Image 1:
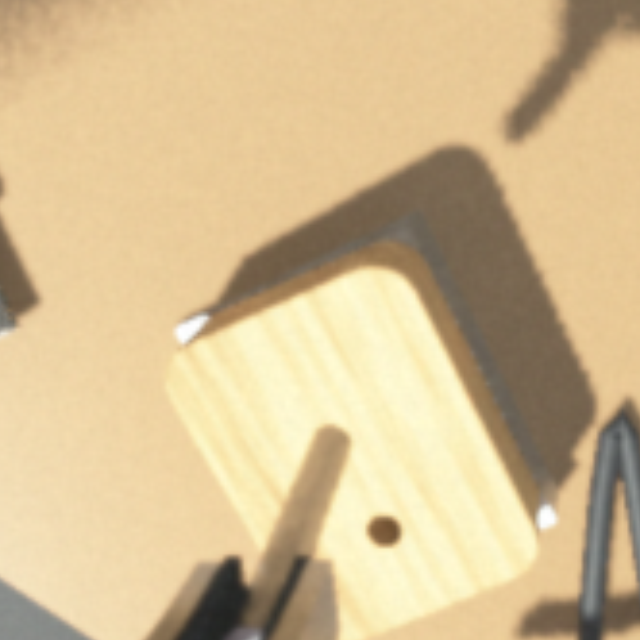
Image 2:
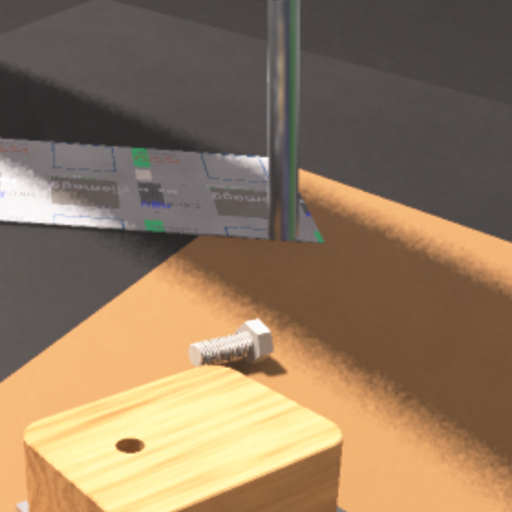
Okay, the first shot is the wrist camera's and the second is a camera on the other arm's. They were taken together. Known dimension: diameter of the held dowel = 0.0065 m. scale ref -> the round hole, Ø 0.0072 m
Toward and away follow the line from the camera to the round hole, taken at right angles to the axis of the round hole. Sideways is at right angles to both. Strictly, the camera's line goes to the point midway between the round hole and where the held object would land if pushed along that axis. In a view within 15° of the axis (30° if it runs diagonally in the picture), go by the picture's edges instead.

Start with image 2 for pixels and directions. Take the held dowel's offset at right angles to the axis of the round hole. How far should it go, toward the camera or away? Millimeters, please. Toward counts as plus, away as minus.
+9.9 mm

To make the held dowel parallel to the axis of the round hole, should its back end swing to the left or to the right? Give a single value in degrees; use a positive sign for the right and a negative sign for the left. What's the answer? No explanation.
2.9

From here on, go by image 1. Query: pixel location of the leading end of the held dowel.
(331, 443)

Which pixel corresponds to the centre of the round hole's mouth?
(384, 531)

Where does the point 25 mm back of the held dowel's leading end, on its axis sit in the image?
(306, 510)

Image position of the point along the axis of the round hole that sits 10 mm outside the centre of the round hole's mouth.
(378, 551)

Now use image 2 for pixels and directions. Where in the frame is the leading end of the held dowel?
(283, 236)

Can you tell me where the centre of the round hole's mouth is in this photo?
(130, 445)

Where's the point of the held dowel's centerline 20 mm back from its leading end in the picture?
(283, 147)

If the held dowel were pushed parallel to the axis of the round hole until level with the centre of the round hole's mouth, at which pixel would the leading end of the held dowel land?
(272, 430)

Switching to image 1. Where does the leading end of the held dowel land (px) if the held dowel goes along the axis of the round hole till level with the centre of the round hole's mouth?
(372, 355)

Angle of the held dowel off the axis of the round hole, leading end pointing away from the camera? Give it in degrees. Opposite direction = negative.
-2.8

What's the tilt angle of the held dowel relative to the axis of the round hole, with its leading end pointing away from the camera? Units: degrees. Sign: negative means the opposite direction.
-2.8
